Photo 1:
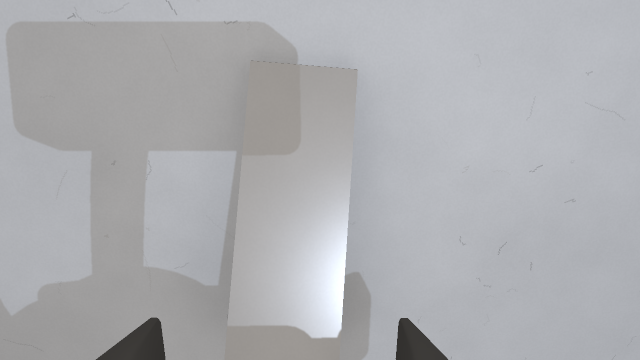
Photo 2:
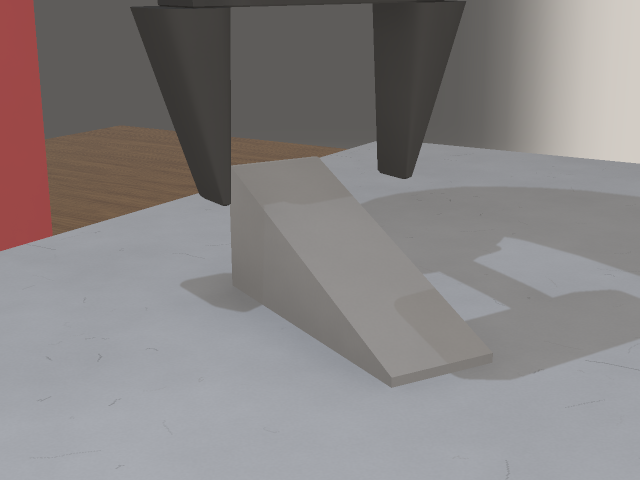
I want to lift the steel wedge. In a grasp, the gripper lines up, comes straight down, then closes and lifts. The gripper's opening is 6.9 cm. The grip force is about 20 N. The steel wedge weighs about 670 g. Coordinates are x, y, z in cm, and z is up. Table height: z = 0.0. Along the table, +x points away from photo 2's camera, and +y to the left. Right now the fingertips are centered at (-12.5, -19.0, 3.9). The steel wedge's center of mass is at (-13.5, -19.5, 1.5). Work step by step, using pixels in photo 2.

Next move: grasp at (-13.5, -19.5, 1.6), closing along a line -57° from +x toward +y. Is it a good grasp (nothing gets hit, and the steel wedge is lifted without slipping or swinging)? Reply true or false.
Open fingertips: (232, 279) and (407, 246)
Their height above the table: 1.6 cm
Way in: clear.
The fingers overlap it by 1.7 cm from their tips.
Width at the pads: 3.5 cm
Once gripped, the pads press on it head-on.
Weight: about 670 g
Center of mass: (324, 263), 0.0 cm horizontally from the middle of where it's gripped
The pads can hold that.
Answer: true
